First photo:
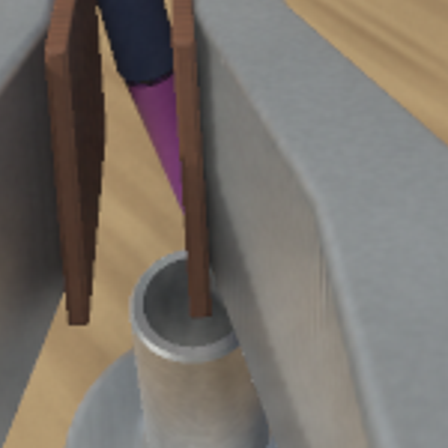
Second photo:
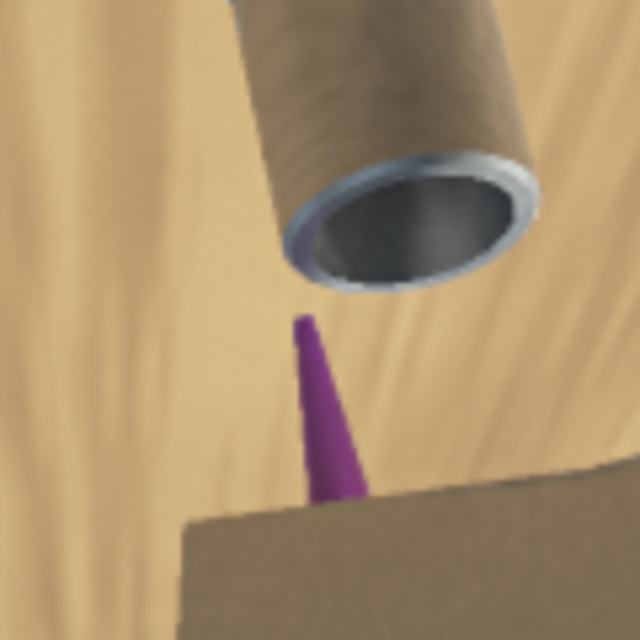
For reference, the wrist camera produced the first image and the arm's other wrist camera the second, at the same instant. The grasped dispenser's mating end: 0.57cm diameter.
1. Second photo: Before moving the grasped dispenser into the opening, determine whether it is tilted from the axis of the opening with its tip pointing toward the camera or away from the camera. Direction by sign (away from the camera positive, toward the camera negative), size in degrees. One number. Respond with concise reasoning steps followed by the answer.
If it were straight, the grasped dispenser would be seen about 64° from end-on
It's seen about 76° from end-on
Its tail end leans 76 - 64 = 12° away from the camera, so its tip points toward the camera
=> -12

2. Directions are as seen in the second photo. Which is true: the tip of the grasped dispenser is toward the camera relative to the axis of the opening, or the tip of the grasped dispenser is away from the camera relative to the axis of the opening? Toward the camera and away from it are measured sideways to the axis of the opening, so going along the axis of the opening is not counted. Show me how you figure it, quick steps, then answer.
The second photo: tip at [303, 318], opening at [413, 232]
The first photo: tip at [195, 228], opening at [194, 300]
Let g be the gap along the axis, d the offset away from the second photo's camera, and s the offset to the right in the second photo
s ≈ -6.4 mm
In the second photo it looks 2.9 mm out along the axis: 0.88 g + 0.47 d + 0.02 s = 2.9
In the first photo it looks 0.8 mm across the axis (right is positive): -0.75 d - 0.66 s = 0.8
Solving: g = 1.0 mm, d = 4.6 mm
=> Away

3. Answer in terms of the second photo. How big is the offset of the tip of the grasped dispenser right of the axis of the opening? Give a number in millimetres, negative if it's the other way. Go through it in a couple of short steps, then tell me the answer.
Tip at [303, 318], opening at [413, 232]
Gap along the axis ≈ 1.0 mm
Pushed straight in, it lands at [299, 301]
Its miss has a component of 125.9 px left
Scale that way ≈ 19.66 px/mm
Offset = 125.9 / 19.66 = 6.4 mm
=> -6.4
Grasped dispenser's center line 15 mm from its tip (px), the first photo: [162, 112]
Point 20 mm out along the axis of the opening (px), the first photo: [180, 156]
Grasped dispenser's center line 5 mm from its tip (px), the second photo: [322, 412]
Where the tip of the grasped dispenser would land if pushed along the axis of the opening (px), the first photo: [196, 235]

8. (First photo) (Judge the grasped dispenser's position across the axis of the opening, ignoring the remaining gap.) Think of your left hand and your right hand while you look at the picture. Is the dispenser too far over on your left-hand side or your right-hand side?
It's too far over on the right-hand side.

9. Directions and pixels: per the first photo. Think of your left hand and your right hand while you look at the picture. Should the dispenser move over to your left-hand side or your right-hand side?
It should move over to the left-hand side.

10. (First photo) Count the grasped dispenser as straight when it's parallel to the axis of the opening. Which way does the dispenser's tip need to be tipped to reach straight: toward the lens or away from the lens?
Away from the lens, by 9°.

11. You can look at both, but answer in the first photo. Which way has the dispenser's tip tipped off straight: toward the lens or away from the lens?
Toward the lens, by 9°.

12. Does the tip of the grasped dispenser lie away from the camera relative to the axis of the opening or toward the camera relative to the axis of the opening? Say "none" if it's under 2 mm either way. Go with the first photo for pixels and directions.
Away

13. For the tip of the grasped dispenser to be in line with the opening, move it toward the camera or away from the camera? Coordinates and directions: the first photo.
Toward
